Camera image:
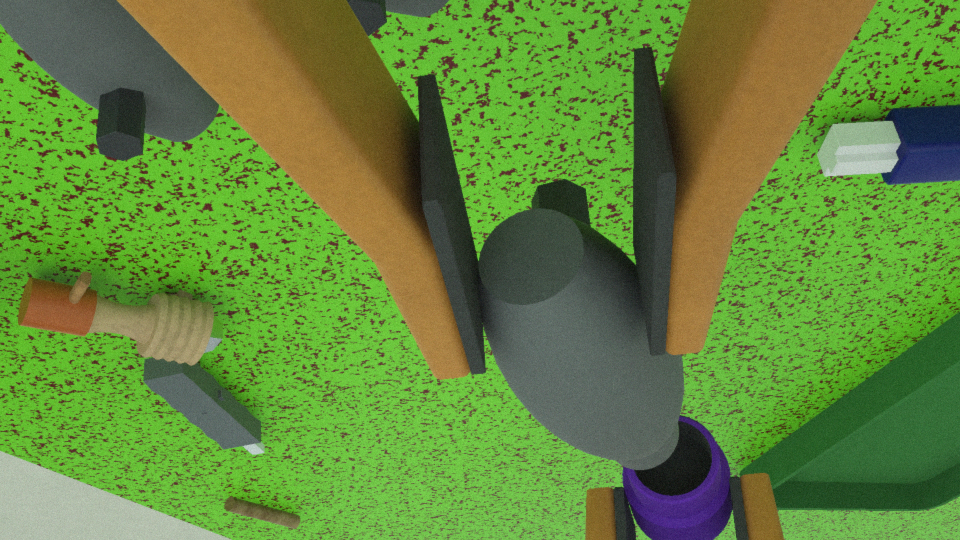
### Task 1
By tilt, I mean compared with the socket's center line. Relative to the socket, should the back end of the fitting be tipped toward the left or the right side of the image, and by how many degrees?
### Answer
Toward the right side, 7 degrees
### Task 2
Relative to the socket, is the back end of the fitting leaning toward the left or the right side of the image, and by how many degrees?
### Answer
Toward the left side, 7 degrees
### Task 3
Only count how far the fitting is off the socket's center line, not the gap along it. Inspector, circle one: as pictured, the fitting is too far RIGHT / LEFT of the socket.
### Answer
Left
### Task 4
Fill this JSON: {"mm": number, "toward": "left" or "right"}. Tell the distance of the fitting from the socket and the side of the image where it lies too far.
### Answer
{"mm": 4, "toward": "left"}
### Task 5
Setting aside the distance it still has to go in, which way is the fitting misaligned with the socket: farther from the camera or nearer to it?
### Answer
Farther
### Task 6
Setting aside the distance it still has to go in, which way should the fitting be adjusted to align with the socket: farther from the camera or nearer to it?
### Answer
Nearer
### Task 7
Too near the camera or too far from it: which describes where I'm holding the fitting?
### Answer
Too far from it.
